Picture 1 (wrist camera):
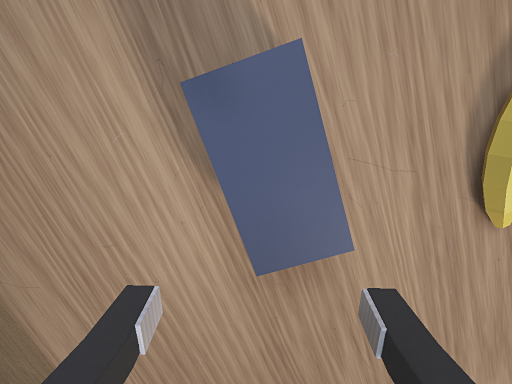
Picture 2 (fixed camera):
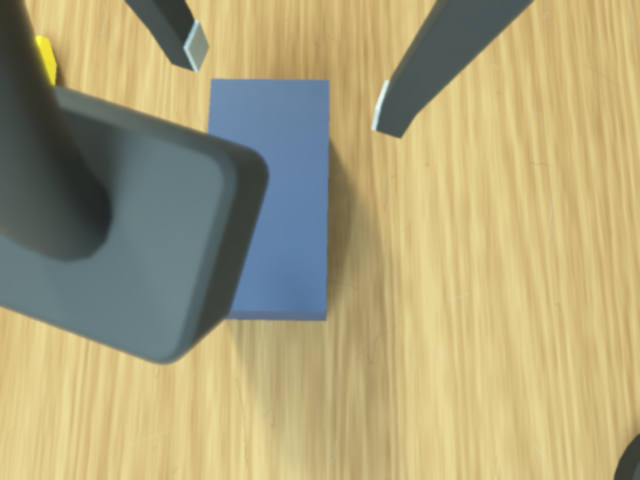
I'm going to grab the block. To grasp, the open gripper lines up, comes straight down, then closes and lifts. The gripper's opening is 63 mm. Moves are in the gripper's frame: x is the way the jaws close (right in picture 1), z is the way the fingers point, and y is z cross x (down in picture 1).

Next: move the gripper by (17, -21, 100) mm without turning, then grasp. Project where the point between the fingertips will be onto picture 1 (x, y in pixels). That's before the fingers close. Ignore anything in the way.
(289, 157)

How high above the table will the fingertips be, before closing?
32 mm

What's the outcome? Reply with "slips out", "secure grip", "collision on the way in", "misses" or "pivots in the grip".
collision on the way in

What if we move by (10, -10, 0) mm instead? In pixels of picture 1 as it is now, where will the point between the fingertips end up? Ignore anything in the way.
(292, 275)

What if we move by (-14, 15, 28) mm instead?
(227, 283)

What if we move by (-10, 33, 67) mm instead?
(243, 265)
